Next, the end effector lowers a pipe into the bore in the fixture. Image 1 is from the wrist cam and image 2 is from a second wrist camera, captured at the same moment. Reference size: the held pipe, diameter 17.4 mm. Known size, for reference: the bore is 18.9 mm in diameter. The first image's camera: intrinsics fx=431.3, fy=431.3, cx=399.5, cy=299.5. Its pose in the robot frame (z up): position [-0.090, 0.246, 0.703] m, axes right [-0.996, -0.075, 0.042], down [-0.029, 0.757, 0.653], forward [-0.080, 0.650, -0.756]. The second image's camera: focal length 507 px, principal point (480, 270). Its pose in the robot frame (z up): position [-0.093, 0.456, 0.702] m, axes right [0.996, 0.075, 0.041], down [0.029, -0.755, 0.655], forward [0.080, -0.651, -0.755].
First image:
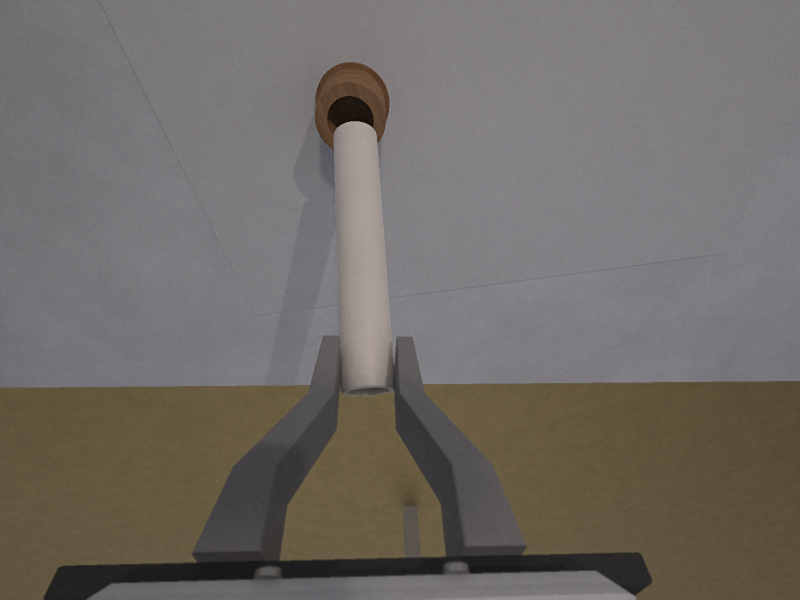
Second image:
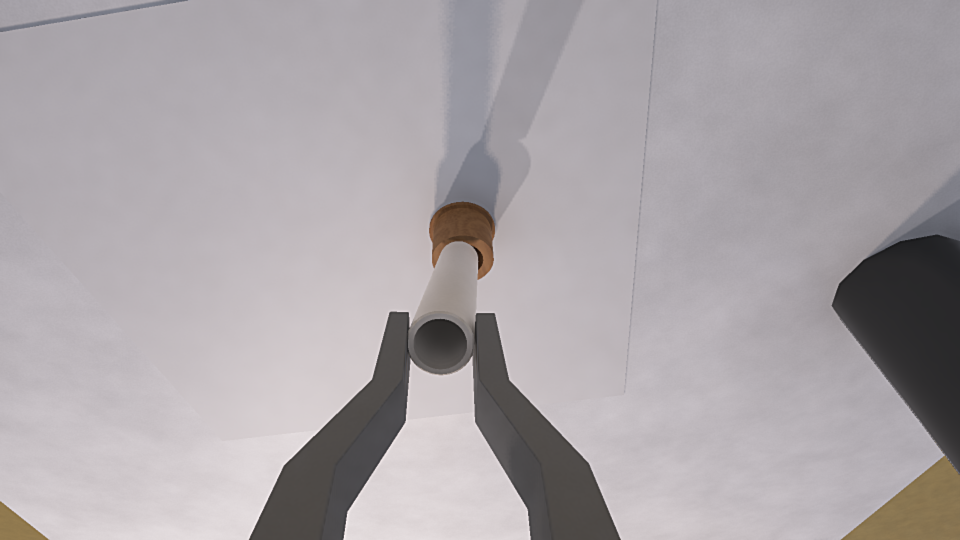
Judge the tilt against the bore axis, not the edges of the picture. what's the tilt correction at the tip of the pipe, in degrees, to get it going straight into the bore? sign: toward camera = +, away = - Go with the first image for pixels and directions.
-27°
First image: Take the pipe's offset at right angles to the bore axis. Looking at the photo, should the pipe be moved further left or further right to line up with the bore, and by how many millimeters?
Further left, 2.7 mm
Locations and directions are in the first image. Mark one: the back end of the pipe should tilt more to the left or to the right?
left
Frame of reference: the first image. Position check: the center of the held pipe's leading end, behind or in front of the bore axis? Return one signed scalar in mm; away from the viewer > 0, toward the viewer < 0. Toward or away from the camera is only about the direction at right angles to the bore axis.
4.3
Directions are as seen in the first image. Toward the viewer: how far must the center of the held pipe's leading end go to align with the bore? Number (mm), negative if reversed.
4.3
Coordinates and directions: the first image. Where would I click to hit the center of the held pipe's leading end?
(355, 137)
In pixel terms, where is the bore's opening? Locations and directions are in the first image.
(350, 120)
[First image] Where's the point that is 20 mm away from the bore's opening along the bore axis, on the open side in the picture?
(348, 139)
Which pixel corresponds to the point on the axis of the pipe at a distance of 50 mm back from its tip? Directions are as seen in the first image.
(361, 247)
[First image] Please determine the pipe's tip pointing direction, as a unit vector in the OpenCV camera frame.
[-0.08, -0.93, 0.36]
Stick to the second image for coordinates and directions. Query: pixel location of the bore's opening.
(462, 260)
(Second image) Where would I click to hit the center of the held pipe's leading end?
(458, 260)
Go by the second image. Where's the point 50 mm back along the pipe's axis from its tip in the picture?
(452, 289)
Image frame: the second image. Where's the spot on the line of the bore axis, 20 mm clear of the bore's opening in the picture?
(463, 289)
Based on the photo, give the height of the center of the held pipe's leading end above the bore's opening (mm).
5.7 mm
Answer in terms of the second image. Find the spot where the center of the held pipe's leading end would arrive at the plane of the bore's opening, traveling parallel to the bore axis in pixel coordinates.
(458, 252)
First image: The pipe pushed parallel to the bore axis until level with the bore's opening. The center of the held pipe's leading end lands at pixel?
(355, 132)
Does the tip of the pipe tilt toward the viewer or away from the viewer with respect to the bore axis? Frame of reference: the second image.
away
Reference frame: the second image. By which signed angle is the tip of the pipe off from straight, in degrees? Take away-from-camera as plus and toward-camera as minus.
+28°
